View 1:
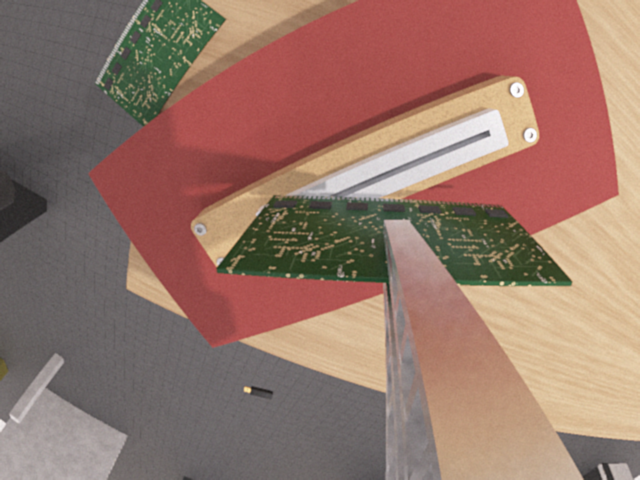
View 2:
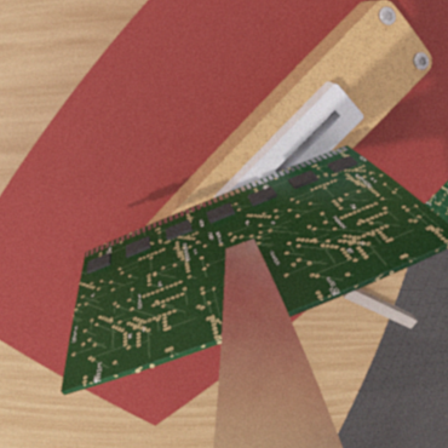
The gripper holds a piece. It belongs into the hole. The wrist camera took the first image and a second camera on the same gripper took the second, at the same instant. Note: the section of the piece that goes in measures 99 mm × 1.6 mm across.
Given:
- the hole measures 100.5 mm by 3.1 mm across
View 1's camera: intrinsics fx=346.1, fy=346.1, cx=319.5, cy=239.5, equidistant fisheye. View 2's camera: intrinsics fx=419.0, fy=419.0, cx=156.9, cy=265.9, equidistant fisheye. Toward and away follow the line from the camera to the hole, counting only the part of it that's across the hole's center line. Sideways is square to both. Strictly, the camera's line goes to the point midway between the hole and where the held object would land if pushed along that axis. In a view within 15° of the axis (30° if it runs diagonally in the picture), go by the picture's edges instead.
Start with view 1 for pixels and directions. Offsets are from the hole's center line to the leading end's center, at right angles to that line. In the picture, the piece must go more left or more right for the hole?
More left
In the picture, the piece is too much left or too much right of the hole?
Too much right
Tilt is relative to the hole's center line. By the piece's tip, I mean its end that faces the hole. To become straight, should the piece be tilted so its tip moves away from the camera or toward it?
It should be tilted so its tip moves toward the camera.
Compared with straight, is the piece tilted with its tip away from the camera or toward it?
It's tilted with its tip away from the camera.
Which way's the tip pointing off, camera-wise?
Away from the camera.
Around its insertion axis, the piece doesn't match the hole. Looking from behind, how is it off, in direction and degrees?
Clockwise by 26°
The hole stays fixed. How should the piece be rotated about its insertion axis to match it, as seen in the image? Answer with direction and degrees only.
counterclockwise 26 degrees
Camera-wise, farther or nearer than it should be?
Farther
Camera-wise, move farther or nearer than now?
Nearer
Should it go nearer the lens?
Yes
